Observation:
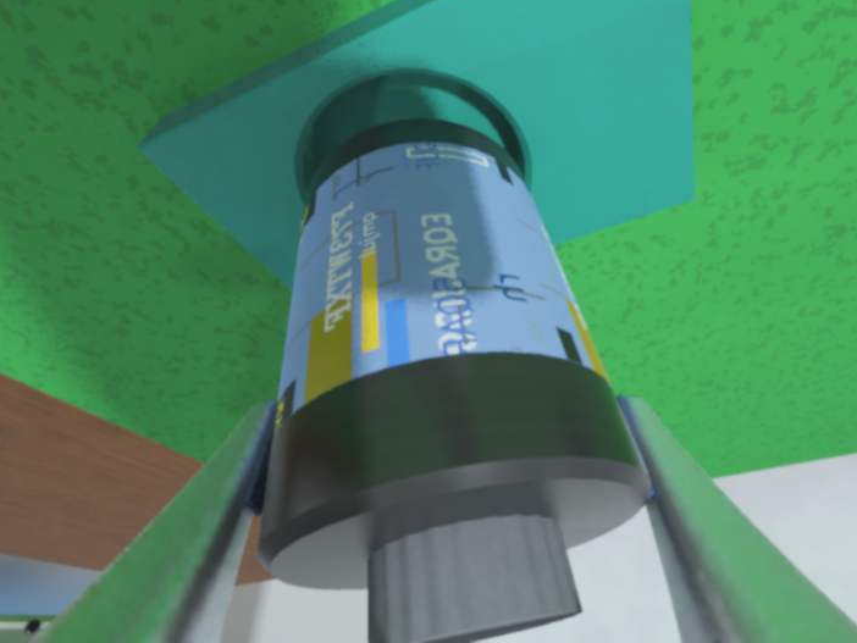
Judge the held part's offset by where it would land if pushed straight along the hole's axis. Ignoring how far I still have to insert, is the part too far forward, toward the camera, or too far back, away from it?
It's too far back.

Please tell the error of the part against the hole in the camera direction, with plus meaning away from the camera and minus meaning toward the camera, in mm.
+4 mm

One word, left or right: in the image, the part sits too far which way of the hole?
right

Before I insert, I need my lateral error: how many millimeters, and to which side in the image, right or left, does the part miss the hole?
1 mm, right

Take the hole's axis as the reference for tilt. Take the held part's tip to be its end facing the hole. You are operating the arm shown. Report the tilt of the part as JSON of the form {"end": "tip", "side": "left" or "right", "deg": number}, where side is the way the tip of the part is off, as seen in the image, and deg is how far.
{"end": "tip", "side": "left", "deg": 5}
